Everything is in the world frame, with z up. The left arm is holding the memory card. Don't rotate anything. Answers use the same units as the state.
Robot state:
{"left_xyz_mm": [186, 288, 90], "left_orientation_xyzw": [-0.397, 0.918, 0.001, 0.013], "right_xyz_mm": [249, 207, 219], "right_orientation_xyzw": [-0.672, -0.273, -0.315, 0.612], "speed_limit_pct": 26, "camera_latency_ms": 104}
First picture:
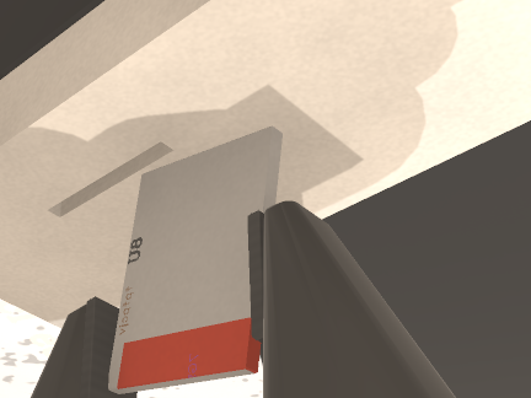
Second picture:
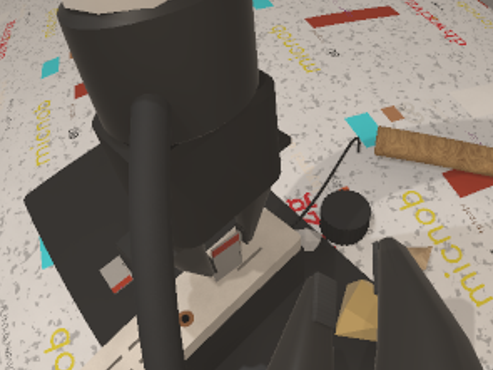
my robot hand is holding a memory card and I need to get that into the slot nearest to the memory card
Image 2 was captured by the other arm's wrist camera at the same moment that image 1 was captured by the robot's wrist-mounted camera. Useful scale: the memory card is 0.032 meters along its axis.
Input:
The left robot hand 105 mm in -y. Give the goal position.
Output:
[186, 183, 90]
